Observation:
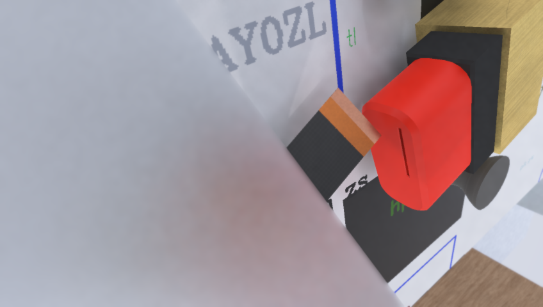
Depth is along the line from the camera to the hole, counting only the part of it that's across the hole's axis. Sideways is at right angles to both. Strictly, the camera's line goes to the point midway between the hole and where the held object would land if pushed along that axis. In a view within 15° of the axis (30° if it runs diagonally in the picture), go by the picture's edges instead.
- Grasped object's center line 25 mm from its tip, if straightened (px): [307, 158]
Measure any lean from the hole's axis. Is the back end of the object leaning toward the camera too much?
No
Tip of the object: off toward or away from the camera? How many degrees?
Toward, 10°
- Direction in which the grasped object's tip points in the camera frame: [0.65, -0.75, 0.09]
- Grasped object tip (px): [360, 112]
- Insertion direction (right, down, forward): [0.74, -0.63, 0.24]
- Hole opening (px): [403, 153]
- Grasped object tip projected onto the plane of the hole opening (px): [368, 104]
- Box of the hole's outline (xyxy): [397, 128, 408, 176]
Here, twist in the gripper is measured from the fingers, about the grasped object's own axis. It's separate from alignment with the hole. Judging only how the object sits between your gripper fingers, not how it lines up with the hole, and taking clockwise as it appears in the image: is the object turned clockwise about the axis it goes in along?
Yes
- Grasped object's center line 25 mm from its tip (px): [313, 168]
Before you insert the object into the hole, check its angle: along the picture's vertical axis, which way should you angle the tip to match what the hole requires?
Down
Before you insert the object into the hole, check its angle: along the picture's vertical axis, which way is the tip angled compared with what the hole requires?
Up
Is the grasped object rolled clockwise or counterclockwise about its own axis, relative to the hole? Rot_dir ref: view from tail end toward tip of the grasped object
Counterclockwise
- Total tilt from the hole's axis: 12 degrees
